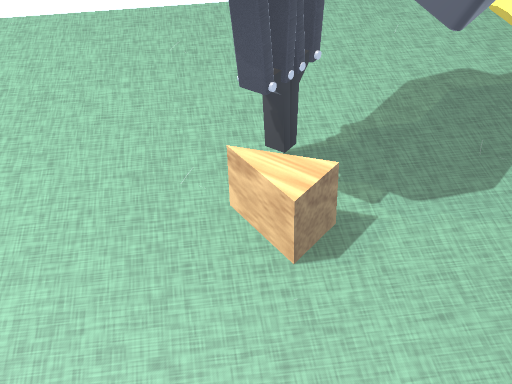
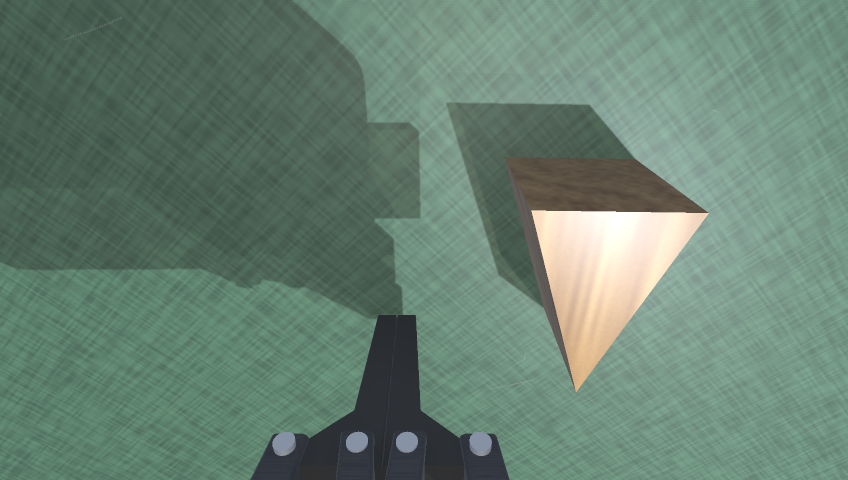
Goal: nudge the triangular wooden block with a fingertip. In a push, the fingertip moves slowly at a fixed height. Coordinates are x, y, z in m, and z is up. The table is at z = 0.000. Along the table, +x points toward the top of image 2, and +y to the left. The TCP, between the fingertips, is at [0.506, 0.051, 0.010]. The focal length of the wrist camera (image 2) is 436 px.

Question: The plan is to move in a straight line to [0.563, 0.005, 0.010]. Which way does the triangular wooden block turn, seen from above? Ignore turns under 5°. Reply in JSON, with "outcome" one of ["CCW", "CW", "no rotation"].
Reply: {"outcome": "CW"}
